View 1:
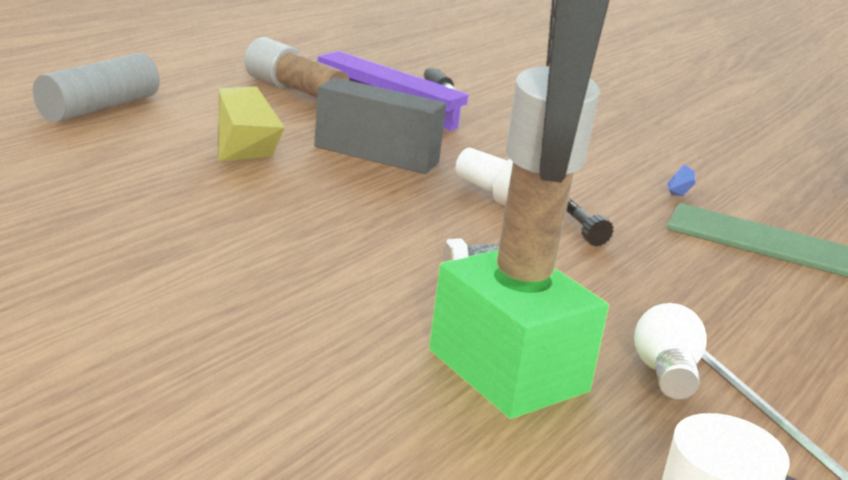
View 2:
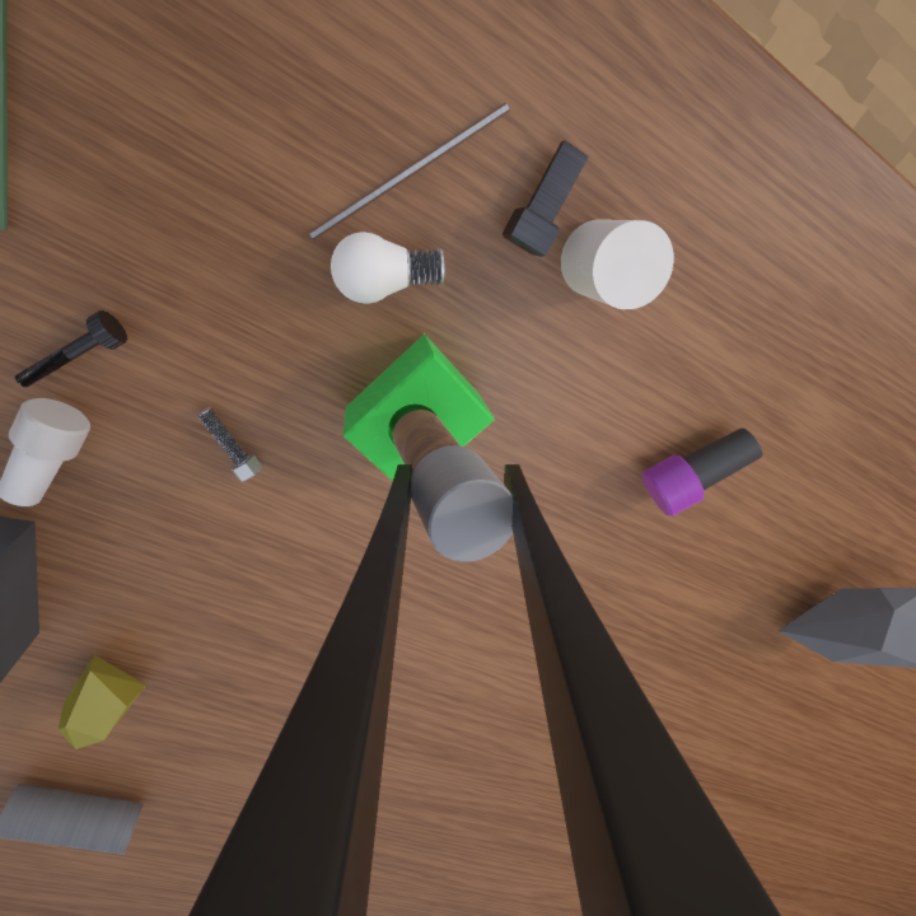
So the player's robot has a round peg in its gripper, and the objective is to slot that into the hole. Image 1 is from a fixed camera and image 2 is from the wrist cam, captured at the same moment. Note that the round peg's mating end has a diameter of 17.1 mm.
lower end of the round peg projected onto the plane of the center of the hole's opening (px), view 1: (522, 279)
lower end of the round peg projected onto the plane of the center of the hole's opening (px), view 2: (417, 429)
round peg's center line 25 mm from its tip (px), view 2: (438, 465)
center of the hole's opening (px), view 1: (523, 278)
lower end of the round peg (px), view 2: (418, 434)

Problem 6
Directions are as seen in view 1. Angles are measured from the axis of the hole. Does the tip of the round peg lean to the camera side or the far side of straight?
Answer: It leans to the far side, by 8°.

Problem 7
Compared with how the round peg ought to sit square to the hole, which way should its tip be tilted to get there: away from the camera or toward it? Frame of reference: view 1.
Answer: Toward it
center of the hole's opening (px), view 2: (414, 429)
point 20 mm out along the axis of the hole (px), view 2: (420, 452)
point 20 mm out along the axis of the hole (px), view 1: (533, 217)

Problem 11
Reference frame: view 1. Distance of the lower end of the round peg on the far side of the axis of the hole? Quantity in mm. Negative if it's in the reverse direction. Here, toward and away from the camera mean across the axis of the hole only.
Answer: -0.9

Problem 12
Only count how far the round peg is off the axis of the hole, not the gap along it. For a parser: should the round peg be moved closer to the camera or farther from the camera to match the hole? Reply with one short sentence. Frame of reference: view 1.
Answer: It should be moved farther from the camera.
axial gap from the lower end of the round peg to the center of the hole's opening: 5.2 mm
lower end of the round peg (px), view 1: (525, 264)

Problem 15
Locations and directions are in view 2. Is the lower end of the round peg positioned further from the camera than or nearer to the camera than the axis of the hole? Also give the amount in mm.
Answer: further, 0.2 mm

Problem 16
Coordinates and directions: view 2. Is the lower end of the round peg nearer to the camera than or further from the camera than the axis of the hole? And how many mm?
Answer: further, 0.2 mm

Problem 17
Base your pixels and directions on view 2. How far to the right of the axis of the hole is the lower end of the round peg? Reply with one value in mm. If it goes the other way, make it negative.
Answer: 0.9

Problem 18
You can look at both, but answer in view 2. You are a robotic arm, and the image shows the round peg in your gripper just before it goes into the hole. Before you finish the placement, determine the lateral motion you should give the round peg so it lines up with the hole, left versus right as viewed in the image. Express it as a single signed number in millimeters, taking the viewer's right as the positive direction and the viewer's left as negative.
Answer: -0.9 mm
